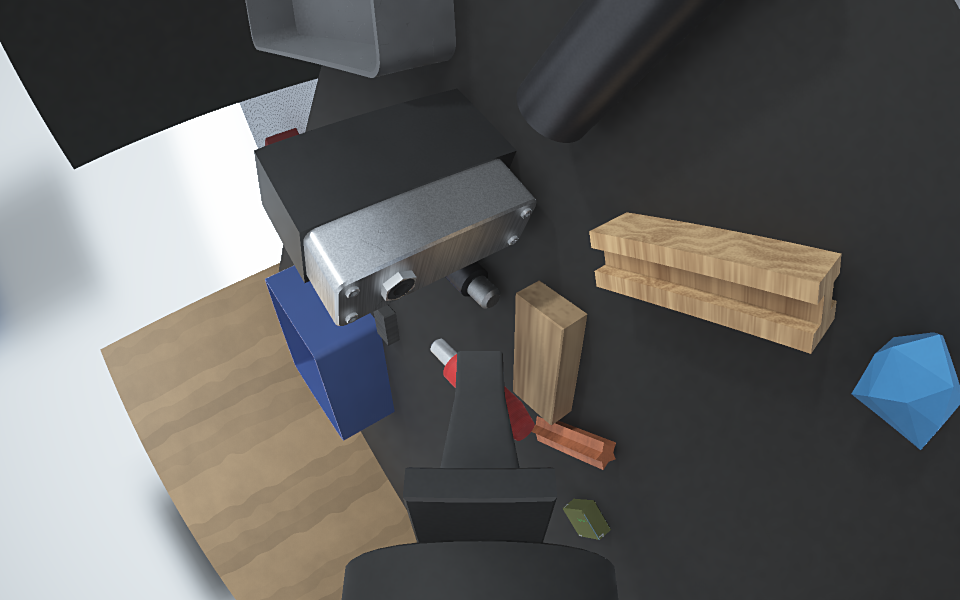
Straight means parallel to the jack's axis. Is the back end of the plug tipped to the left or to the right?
right
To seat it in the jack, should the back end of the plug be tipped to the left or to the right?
left
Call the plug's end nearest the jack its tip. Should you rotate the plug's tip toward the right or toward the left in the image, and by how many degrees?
Toward the right, 8.4°
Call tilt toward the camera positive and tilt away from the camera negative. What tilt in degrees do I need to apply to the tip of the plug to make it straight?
+20.0°
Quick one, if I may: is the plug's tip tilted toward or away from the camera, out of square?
Away
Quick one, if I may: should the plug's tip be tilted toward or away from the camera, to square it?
Toward
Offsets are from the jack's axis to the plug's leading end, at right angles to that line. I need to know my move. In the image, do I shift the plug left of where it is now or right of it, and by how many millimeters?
Right of it, 0.7 mm
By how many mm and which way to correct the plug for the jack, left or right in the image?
0.7 mm right
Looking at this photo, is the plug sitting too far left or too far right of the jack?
It's sitting too far left.
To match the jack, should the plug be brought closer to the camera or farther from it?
Closer
